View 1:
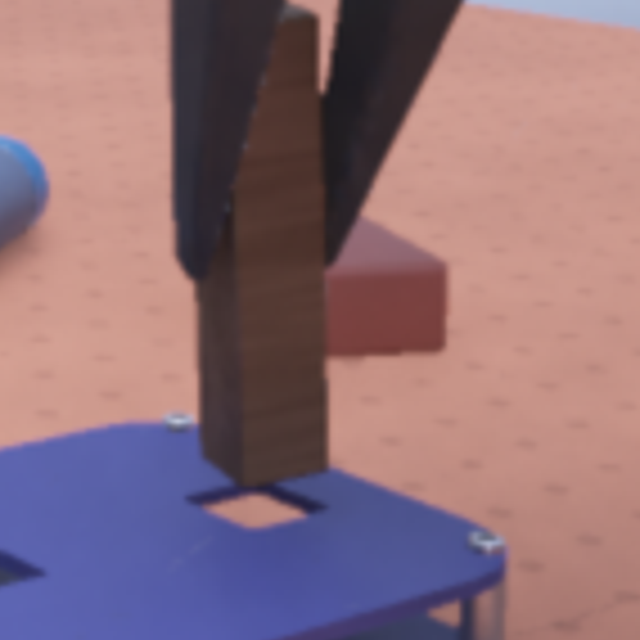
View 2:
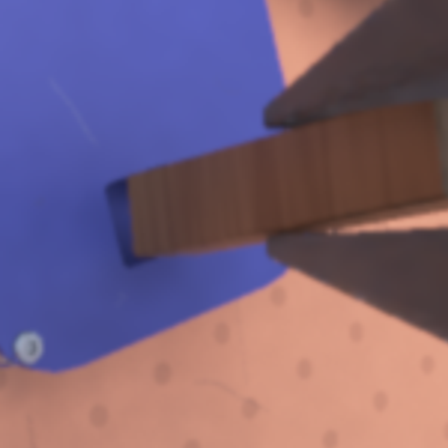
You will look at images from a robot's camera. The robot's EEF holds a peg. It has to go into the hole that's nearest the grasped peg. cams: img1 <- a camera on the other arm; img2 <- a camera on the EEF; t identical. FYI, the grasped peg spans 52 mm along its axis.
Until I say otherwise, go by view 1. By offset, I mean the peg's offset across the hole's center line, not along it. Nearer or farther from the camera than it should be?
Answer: nearer
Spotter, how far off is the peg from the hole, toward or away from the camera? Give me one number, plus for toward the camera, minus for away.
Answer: +1 mm
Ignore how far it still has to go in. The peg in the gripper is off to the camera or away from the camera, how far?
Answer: To the camera, 1 mm.
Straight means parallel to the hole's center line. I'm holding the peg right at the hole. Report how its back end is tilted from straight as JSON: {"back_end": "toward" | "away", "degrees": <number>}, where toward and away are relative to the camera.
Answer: {"back_end": "toward", "degrees": 4}
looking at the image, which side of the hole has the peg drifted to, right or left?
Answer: right
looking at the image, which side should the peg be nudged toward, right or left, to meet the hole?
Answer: left
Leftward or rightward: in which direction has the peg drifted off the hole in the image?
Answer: Rightward
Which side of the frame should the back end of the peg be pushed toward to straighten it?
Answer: Right
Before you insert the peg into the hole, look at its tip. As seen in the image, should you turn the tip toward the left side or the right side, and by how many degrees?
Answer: The left side, 4 degrees
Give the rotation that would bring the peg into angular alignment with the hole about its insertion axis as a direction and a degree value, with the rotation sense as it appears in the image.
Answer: anticlockwise 16 deg
